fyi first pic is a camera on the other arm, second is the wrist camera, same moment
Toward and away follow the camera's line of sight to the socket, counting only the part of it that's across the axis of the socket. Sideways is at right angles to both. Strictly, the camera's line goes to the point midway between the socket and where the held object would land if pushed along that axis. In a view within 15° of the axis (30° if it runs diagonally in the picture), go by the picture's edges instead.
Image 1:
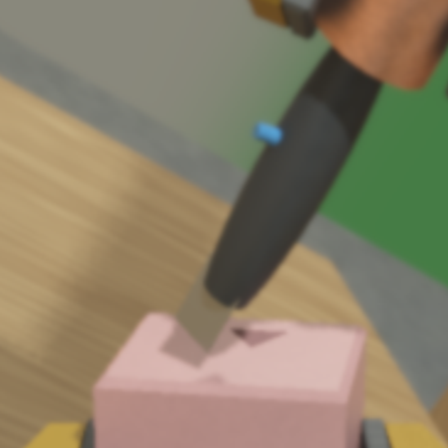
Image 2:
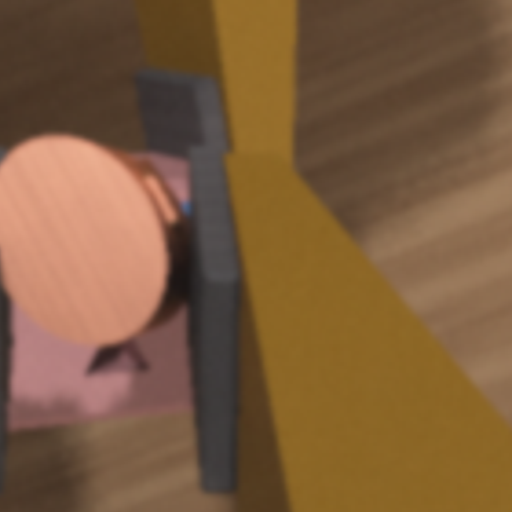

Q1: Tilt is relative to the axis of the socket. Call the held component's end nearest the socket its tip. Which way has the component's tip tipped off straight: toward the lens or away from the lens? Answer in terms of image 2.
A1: Away from the lens, by 29.7°.
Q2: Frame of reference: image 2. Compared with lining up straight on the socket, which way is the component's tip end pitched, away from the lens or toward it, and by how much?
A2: Away from the lens, 29.7°
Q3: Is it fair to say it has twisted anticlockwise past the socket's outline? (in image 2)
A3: Yes
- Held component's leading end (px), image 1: (201, 334)
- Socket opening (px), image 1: (256, 336)
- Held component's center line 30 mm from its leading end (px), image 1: (350, 75)
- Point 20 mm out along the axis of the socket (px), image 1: (257, 145)
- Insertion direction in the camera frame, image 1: [0.00, 0.92, 0.38]
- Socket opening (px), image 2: (117, 352)
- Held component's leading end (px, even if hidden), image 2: (169, 239)
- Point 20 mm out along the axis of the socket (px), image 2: (204, 394)
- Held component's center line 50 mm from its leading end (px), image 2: (80, 240)
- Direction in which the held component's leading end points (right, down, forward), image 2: [0.15, 0.02, 0.99]
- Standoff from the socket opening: 3.5 mm
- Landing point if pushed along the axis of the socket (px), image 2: (155, 234)
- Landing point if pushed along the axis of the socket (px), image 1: (201, 367)
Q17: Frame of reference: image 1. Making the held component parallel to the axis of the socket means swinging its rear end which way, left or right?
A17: Left
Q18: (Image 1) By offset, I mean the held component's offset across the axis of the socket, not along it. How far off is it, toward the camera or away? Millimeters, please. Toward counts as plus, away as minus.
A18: +9.5 mm
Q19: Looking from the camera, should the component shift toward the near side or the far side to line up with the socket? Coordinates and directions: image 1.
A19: Far side
